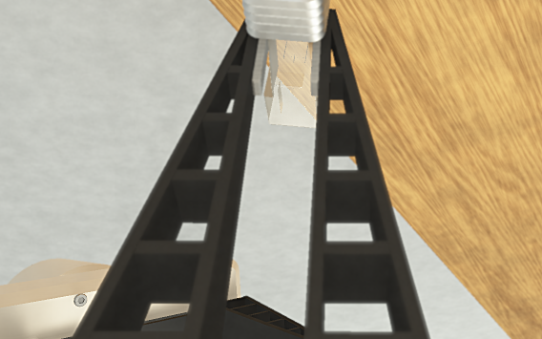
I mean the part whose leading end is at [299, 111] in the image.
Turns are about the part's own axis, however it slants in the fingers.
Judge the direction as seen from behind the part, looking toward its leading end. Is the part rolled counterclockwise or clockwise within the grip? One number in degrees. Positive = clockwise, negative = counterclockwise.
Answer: 6
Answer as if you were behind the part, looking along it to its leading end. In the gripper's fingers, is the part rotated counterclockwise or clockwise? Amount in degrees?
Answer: Clockwise, 6 degrees
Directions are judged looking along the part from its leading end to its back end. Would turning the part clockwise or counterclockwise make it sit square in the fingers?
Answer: Clockwise
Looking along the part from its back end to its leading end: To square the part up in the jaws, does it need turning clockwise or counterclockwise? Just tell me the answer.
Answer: Counterclockwise
